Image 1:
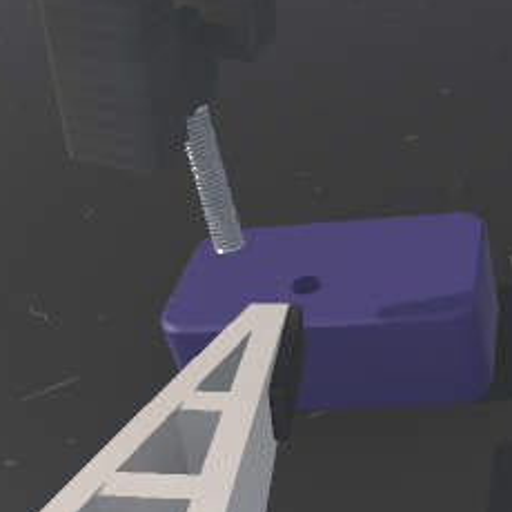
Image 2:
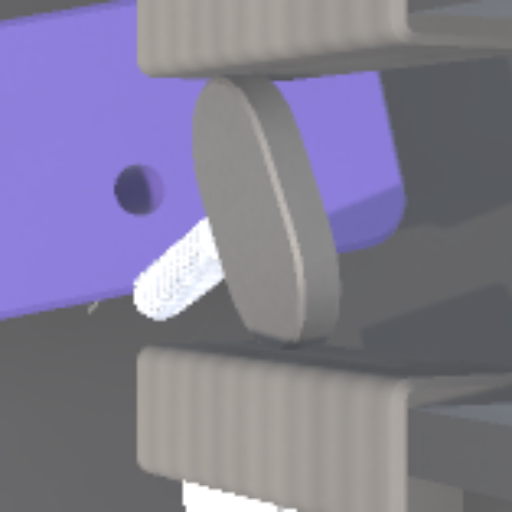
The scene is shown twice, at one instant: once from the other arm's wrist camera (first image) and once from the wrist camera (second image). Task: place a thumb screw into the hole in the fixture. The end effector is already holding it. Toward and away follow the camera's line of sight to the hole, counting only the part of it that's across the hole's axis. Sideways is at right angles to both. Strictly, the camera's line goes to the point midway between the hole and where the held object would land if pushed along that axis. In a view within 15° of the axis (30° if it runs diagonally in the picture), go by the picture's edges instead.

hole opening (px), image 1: (307, 284)
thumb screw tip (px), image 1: (230, 247)
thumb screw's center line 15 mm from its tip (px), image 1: (197, 132)
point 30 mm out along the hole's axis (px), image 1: (253, 84)
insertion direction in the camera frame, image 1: [0.12, 0.84, 0.53]
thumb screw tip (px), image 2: (157, 294)
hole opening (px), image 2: (139, 190)
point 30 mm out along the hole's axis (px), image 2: (314, 149)
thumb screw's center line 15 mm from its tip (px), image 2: (217, 246)
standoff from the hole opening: 12.3 mm
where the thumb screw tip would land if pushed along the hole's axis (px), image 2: (99, 298)
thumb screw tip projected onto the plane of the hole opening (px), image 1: (255, 325)
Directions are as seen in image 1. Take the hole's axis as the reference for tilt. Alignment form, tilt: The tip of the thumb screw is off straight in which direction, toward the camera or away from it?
The tip is off straight by 13° toward the camera.
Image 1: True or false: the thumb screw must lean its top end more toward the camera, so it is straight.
True
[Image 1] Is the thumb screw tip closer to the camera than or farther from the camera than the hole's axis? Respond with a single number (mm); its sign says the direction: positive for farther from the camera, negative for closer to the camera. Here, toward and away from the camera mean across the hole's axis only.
-5.6
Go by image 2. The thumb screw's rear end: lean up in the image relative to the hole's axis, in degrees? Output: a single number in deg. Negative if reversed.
+12
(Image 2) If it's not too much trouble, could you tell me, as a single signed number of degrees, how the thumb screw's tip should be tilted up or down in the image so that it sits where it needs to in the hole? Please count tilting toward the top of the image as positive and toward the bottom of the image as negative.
+12°
